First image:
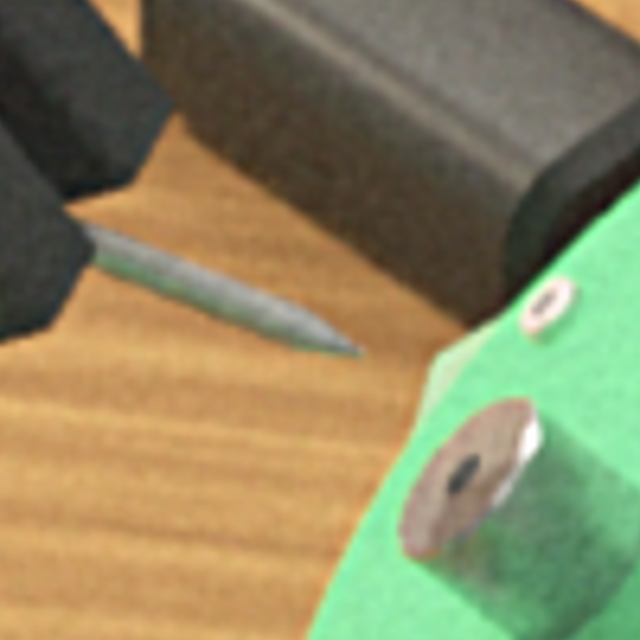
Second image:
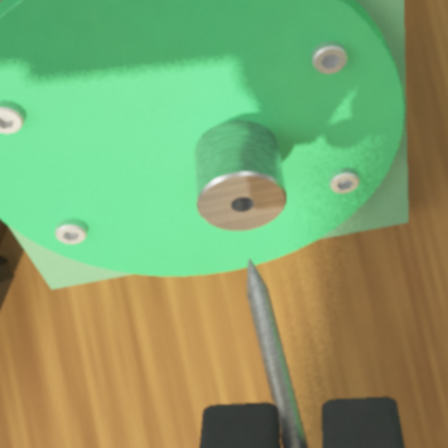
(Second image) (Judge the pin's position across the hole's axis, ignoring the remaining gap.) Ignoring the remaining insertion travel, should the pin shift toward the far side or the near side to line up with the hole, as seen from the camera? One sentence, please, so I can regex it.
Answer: It should shift toward the far side.

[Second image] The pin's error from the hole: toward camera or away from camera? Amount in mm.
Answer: Toward camera, 3.4 mm.

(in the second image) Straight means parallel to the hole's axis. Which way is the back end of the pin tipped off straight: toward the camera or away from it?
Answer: The back end is tipped away from the camera.

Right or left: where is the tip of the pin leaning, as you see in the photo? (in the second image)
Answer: left

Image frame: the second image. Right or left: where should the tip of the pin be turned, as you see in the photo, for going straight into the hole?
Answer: right

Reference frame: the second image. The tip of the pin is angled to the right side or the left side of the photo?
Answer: It is angled to the left side.
